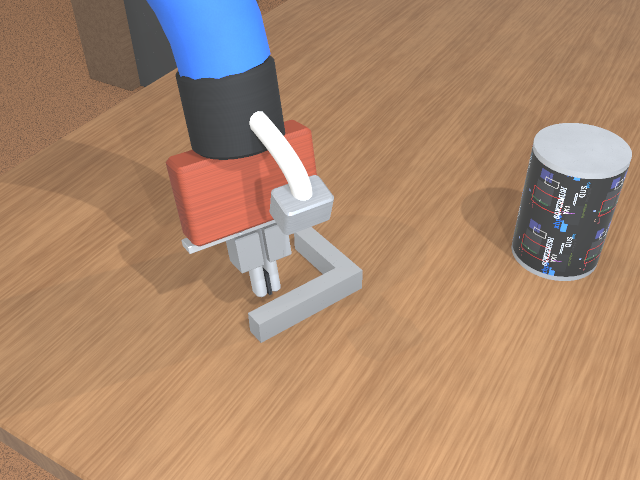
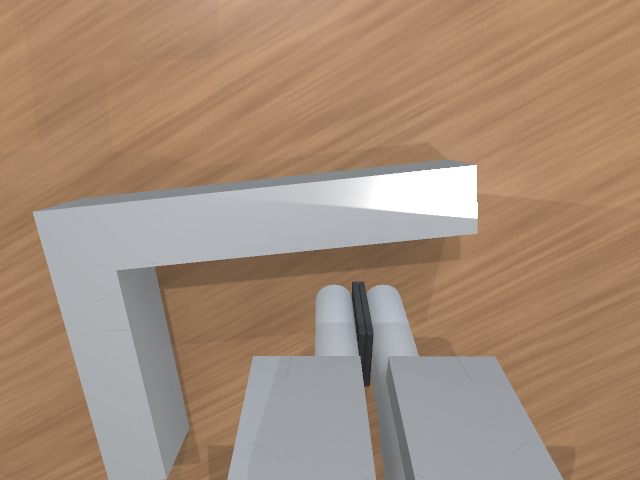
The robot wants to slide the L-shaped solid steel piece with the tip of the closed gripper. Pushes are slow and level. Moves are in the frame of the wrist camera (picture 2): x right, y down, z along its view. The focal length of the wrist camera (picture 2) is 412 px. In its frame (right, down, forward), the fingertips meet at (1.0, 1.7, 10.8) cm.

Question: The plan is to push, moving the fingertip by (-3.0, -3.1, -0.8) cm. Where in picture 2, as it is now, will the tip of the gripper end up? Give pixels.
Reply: (236, 183)

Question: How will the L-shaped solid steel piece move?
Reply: It slides, and turns counterclockwise by about 25° (seen from above).

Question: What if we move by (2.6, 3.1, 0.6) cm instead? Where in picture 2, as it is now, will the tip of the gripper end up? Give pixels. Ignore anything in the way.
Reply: (449, 415)
